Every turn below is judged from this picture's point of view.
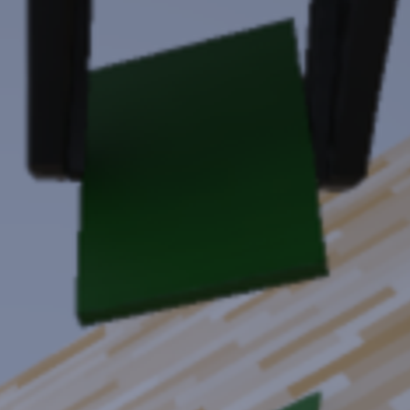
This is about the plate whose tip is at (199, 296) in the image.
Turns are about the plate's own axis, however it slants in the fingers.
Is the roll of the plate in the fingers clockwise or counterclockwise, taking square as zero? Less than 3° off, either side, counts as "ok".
Counterclockwise
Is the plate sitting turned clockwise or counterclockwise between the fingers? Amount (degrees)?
18° counterclockwise
